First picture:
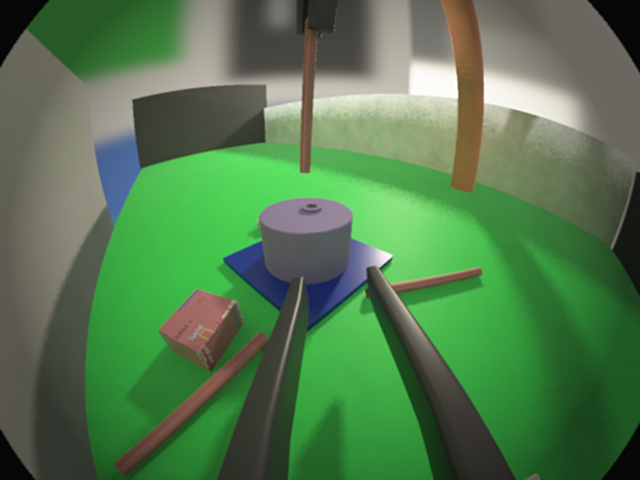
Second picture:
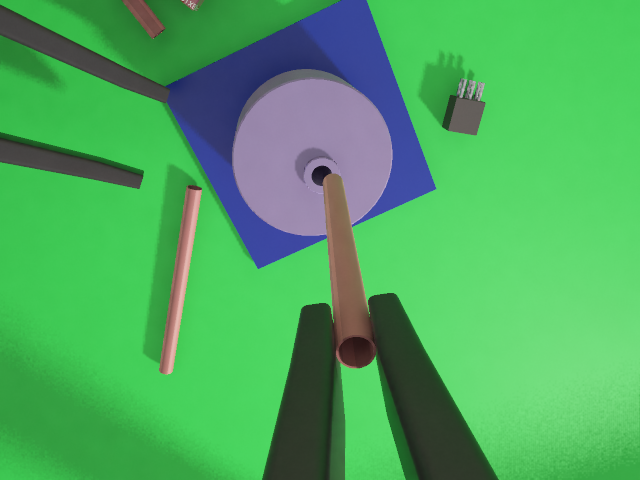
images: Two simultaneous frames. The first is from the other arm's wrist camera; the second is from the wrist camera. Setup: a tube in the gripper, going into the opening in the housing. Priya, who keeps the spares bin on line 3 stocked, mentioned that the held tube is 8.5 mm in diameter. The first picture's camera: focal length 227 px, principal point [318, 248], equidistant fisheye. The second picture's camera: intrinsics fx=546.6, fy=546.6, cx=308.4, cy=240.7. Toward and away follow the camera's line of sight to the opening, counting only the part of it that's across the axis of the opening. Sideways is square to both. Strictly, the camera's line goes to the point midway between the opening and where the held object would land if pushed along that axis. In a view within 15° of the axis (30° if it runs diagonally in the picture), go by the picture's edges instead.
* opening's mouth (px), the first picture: [311, 206]
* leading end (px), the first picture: [305, 172]
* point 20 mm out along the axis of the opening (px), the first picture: [311, 182]
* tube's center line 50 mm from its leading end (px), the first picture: [307, 107]
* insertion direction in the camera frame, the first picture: [0.00, 0.86, 0.52]
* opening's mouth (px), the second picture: [321, 175]
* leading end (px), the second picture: [332, 183]
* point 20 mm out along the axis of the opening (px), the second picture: [326, 188]
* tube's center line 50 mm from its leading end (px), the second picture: [339, 227]
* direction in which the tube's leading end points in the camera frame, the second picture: [0.00, -0.39, 0.92]
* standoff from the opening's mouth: 28.7 mm
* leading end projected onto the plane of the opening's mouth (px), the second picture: [325, 166]
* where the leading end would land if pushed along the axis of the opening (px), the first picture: [305, 206]
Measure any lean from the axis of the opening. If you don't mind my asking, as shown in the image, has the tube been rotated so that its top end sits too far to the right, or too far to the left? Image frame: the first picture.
Its top end sits 3° too far to the right.
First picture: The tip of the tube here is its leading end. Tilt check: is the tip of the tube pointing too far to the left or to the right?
left
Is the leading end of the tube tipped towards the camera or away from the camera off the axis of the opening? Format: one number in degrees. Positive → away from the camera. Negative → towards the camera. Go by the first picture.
4
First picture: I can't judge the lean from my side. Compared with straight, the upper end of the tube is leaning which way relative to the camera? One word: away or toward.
toward
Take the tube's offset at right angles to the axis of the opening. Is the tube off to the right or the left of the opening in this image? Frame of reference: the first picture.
The left
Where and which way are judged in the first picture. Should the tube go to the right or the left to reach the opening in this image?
The right
